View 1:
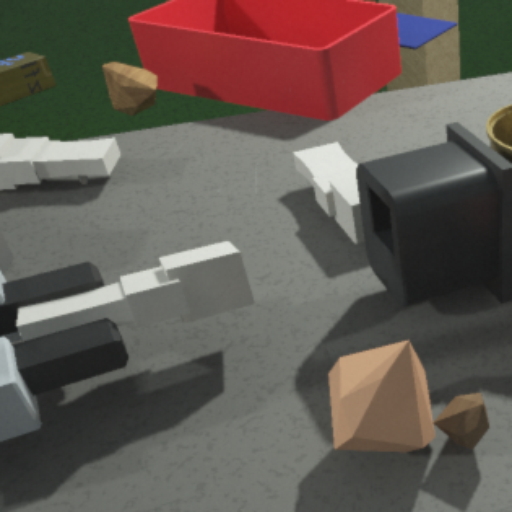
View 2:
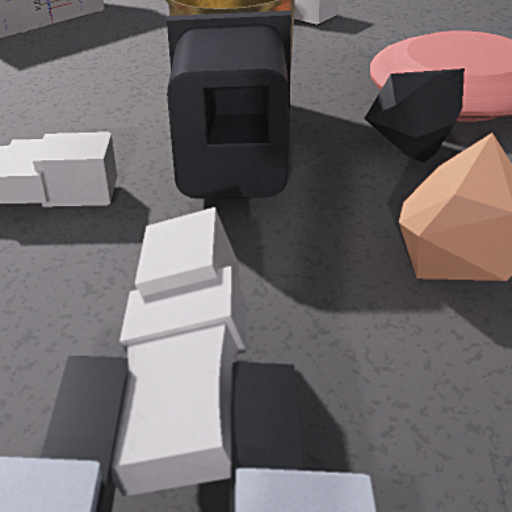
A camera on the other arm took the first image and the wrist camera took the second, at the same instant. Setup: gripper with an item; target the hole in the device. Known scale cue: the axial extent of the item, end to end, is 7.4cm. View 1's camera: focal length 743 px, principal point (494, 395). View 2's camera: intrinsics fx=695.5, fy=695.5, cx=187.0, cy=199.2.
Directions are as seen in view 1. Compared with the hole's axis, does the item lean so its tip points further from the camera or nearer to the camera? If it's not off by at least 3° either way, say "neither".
neither

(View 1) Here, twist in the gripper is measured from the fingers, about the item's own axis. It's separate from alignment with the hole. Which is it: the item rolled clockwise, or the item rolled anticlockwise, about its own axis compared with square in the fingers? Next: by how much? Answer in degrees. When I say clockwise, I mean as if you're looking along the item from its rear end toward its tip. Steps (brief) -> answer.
Across its tip, its midline runs from (234, 247) to (249, 295)
Square in the fingers, that would run from (237, 250) to (247, 292)
So it's rolled about 20° anticlockwise
Final answer: 20° anticlockwise

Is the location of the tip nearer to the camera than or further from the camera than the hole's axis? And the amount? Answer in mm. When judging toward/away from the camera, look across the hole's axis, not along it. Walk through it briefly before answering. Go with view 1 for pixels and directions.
View 1: tip at (242, 271), hole at (380, 221)
View 2: tip at (193, 243), hole at (237, 117)
Let g be the gap along the axis, d the offset away from view 1's camera, and s the offset downward in view 1
s ≈ 4.0 mm
In view 1 it looks 54.6 mm out along the axis: 0.96 g + 0.3 d = 54.6
In view 2 it looks -11.8 mm across the axis (right is positive): -0.83 d + 0.55 s = -11.8
Solving: g = 51.6 mm, d = 16.9 mm
Final answer: 16.9 mm further

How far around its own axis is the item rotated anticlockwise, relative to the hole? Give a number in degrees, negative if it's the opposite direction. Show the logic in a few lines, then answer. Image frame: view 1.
Across its tip, its midline runs from (234, 247) to (249, 295)
Matched to the hole, that would run from (236, 249) to (247, 293)
So it's rolled about 17° anticlockwise
Final answer: 17

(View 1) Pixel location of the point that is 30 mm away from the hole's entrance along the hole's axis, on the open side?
(303, 242)

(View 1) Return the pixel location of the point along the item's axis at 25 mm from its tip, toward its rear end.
(172, 289)

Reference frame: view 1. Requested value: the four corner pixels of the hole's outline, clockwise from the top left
(366, 184), (389, 208), (394, 258), (372, 233)

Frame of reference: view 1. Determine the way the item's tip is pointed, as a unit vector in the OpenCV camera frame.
[0.87, -0.32, 0.38]

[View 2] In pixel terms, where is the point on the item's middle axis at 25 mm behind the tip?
(187, 302)

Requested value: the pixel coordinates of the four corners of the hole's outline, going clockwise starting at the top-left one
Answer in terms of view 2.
(204, 89), (268, 87), (268, 143), (207, 145)

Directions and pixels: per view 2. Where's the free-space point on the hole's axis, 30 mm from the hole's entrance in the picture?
(236, 164)

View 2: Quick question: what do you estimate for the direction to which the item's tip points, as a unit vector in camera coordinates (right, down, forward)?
[0.07, -0.54, 0.84]

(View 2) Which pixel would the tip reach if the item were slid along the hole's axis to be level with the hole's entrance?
(202, 150)

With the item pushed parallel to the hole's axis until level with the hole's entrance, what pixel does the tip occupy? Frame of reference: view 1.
(371, 235)
